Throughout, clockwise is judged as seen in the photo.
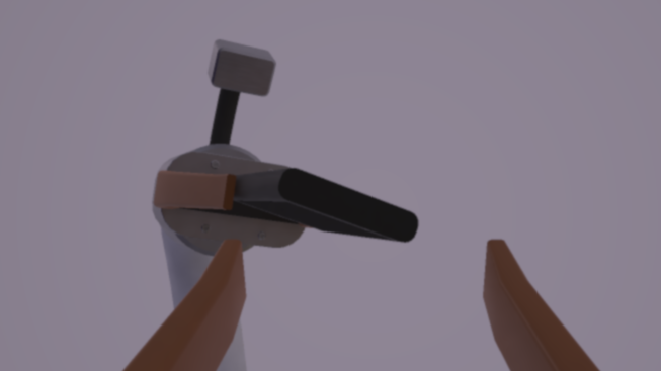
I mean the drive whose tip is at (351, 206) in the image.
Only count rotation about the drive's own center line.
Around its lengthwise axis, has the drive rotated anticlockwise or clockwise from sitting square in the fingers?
clockwise
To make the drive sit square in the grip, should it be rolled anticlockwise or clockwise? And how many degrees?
anticlockwise, 11°
